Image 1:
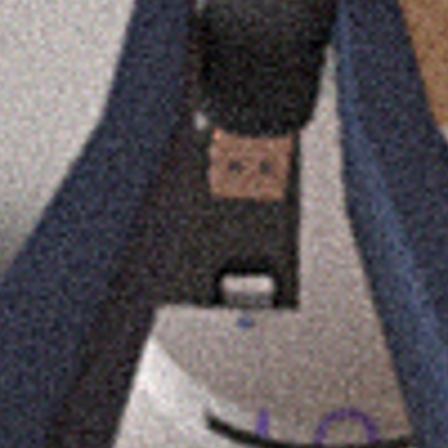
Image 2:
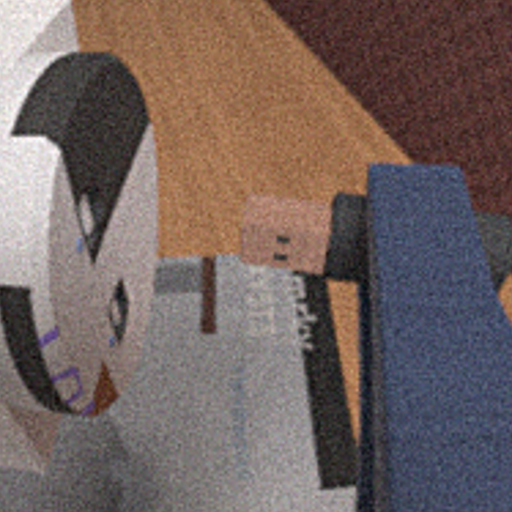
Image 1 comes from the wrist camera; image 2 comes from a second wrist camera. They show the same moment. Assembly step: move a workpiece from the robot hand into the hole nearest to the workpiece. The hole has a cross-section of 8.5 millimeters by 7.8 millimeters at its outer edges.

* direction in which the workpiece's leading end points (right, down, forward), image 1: [-0.07, 0.75, 0.66]
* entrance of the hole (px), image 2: [91, 213]
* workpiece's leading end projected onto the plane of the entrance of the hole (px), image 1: [247, 287]
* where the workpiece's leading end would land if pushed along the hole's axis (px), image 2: [89, 217]
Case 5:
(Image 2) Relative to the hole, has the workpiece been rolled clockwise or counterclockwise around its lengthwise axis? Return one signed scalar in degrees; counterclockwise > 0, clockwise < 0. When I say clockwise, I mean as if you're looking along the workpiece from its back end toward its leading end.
1.5
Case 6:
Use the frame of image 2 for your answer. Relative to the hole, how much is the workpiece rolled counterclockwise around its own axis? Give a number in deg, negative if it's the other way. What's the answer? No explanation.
1.5
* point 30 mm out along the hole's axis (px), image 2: [293, 221]
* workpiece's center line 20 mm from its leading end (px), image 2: [383, 243]
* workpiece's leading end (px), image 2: [244, 224]
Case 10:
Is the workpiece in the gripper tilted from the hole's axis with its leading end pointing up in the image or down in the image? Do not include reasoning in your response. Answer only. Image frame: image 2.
up
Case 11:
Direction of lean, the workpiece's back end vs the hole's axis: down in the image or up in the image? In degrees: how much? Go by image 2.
5.4° down
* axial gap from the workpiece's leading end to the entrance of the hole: 23.1 mm
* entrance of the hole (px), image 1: [247, 281]
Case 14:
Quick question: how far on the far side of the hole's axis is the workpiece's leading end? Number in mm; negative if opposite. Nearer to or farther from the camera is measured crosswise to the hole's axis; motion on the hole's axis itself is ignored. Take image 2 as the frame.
-0.7
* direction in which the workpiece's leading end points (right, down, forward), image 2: [-0.98, -0.13, -0.12]
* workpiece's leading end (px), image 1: [246, 174]
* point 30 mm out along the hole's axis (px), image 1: [245, 126]
